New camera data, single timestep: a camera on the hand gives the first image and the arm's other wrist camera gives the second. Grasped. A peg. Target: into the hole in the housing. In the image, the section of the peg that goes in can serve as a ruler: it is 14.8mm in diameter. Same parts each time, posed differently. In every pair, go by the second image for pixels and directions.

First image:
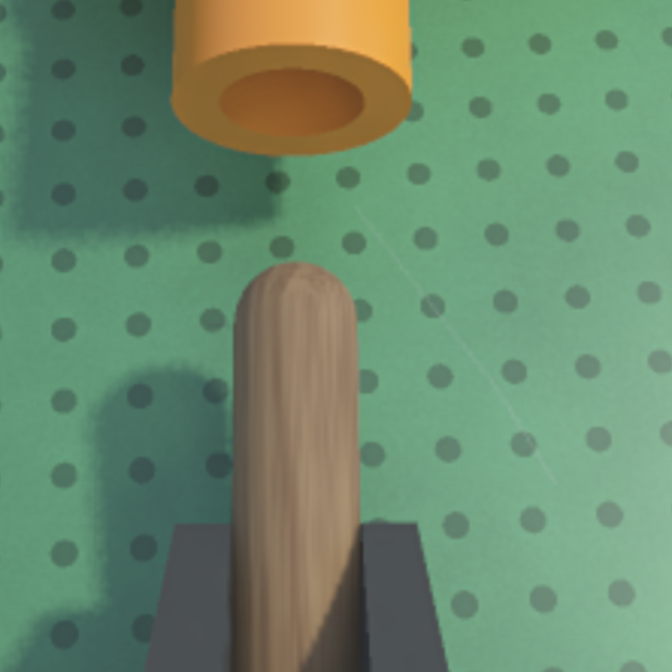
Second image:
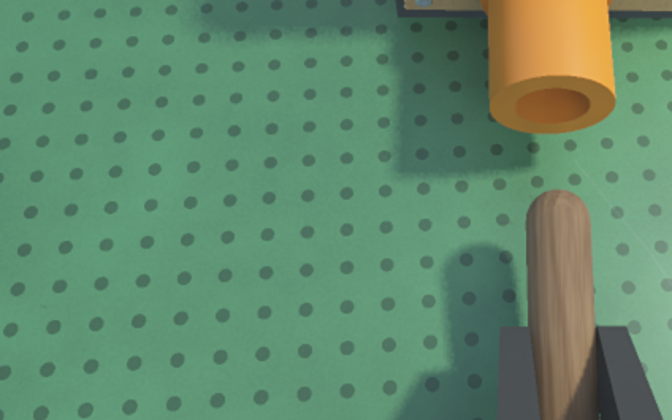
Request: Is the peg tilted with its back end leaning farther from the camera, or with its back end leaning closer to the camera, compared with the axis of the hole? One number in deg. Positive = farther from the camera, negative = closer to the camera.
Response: 8
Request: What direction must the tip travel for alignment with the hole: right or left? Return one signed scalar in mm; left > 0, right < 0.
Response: 0.0
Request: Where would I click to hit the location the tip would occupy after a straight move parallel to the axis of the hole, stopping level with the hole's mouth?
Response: [552, 112]

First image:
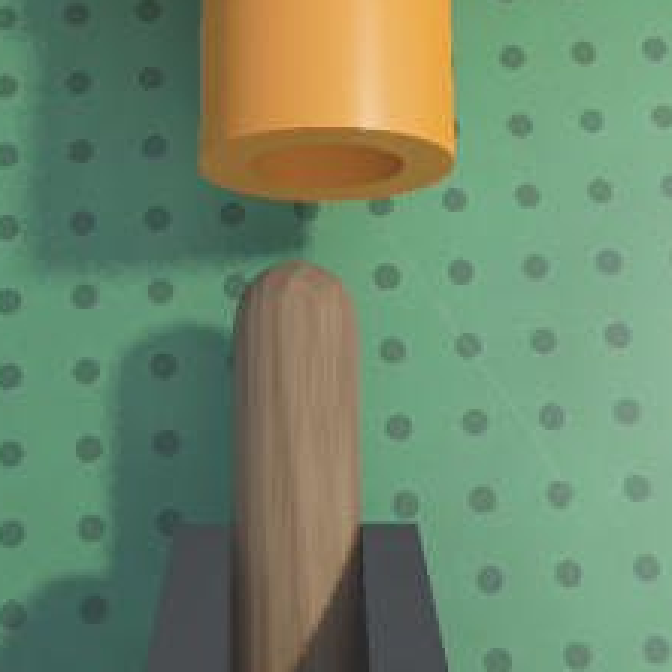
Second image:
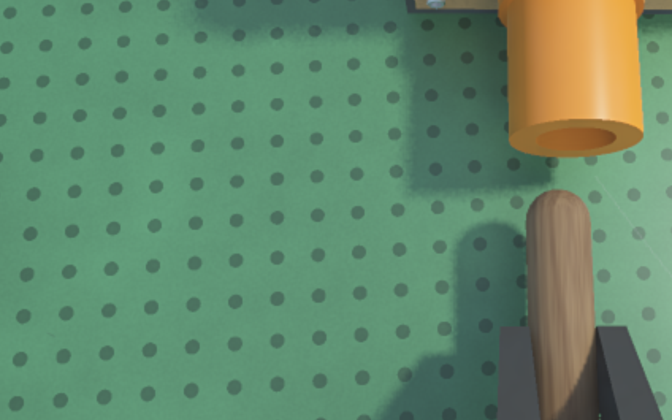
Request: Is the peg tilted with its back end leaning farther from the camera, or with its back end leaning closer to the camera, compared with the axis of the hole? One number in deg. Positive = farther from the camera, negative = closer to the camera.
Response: 0
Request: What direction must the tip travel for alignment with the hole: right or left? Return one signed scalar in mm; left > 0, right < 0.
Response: -4.7
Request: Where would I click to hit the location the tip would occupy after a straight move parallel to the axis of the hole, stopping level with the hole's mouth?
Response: [555, 149]
